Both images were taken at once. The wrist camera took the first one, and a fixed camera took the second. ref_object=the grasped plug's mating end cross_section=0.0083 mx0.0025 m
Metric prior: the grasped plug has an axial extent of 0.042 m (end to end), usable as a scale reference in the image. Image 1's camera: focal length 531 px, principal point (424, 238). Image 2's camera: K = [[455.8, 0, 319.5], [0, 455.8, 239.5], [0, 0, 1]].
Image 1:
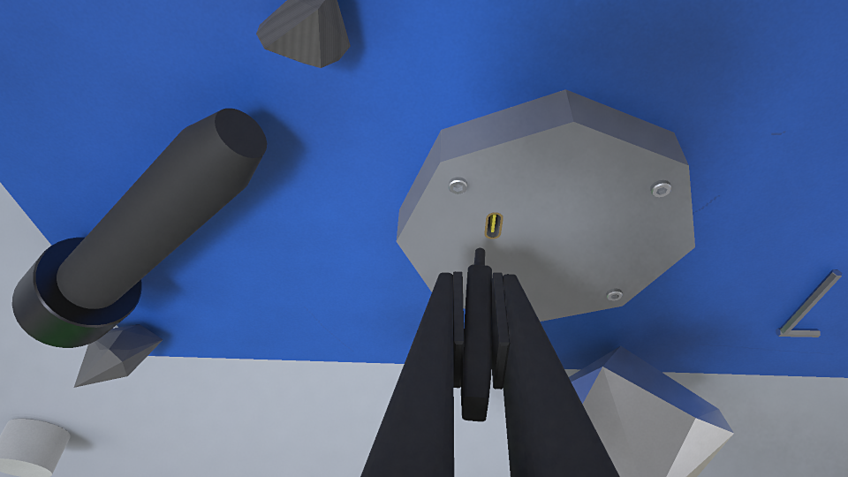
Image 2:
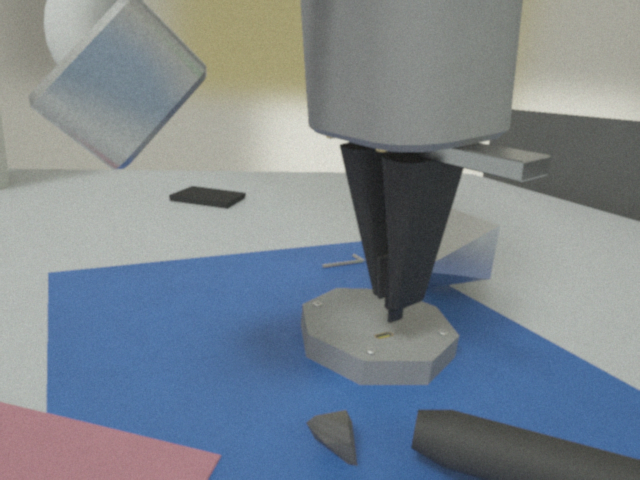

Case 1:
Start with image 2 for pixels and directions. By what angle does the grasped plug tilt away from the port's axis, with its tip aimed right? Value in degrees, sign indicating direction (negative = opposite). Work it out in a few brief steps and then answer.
Tip at (394, 320)
10 mm back along its center line: (396, 301)
If it were straight, that would be at (397, 300)
The difference has a component of 1.1 px left
At about 2.25 px/mm, that's 1.1 / 2.25 = 0.5 mm
Its tail end leans asin(0.5 / 10) = 3° that way, so its tip points right
Answer: 3
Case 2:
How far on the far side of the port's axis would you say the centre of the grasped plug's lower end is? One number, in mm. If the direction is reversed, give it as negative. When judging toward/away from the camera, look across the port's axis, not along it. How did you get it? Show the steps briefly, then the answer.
Image 2: tip at (394, 320), port at (383, 335)
Image 1: tip at (479, 259), port at (493, 226)
Let g be the gap along the axis, d the offset away from image 2's camera, and s the offset to the right in image 2
s ≈ 4.0 mm
In image 2 it looks 7.7 mm out along the axis: 0.88 g + 0.48 d = 7.7
In image 1 it looks -4.1 mm across the axis (right is positive): 0.65 d - 0.76 s = -4.1
Solving: g = 9.6 mm, d = -1.6 mm
Answer: -1.6
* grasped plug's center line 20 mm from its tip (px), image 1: (477, 321)
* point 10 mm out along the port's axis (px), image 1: (495, 255)
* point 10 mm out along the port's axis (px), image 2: (386, 316)
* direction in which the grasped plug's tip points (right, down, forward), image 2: [-0.01, 0.91, 0.42]
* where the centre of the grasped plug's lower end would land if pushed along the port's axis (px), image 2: (392, 338)
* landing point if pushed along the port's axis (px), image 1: (478, 230)
